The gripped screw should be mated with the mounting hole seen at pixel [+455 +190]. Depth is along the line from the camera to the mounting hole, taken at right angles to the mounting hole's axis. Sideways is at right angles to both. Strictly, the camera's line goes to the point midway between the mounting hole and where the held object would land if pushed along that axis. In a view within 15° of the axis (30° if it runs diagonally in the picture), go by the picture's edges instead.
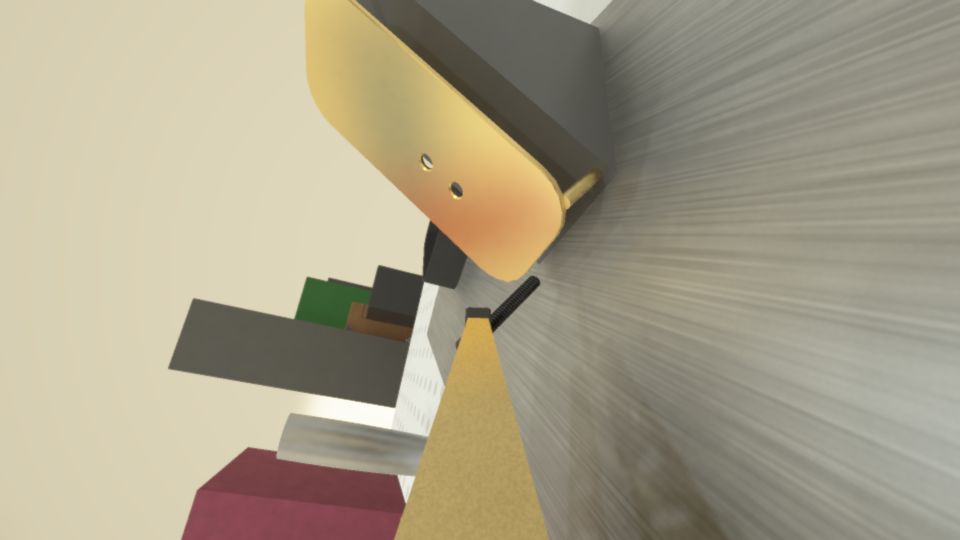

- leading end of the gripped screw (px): (535, 280)
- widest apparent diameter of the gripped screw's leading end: 14 px
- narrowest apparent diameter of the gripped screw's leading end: 8 px
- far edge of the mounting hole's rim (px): (452, 194)
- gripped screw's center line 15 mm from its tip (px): (510, 305)
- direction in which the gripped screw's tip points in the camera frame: [0.63, -0.55, 0.55]
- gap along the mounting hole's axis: 6.8 mm
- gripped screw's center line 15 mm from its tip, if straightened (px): (510, 304)
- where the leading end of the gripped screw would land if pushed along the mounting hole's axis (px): (545, 270)

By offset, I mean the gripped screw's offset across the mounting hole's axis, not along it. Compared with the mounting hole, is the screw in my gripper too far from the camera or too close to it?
It's too close to the camera.

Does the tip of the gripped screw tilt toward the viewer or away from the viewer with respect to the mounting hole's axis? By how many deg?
1° toward
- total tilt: 1°
